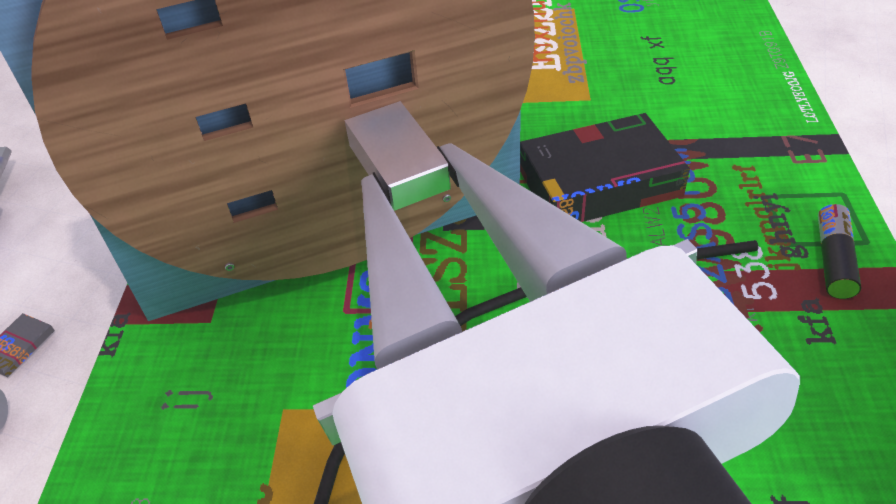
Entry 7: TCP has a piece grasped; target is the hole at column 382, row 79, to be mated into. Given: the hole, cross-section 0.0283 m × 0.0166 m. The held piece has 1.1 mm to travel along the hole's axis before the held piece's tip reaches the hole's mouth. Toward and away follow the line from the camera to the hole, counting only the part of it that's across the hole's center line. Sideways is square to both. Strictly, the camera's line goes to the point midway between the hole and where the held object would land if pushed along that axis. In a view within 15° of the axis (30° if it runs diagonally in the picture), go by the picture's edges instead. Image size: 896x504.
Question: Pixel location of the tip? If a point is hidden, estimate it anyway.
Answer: (374, 122)
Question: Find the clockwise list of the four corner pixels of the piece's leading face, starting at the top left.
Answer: (345, 120), (398, 102), (401, 125), (350, 143)
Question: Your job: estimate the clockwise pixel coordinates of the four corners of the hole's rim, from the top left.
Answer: (345, 70), (412, 52), (416, 87), (352, 105)
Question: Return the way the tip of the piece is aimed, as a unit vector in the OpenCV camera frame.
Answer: [-0.44, -0.64, 0.64]
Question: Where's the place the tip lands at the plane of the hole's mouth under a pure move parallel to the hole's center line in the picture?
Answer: (373, 121)
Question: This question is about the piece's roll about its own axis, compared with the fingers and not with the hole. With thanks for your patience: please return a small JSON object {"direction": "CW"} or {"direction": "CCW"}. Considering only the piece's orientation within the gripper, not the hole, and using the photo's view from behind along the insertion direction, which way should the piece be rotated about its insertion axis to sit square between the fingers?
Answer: {"direction": "CCW"}
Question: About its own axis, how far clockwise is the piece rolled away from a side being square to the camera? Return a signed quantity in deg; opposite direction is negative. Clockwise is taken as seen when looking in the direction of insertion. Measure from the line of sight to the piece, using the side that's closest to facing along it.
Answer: 21
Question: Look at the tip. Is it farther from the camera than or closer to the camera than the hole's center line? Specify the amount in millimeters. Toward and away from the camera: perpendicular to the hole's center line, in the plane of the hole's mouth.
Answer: Farther, 16.1 mm
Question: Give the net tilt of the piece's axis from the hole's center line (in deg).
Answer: 4 degrees
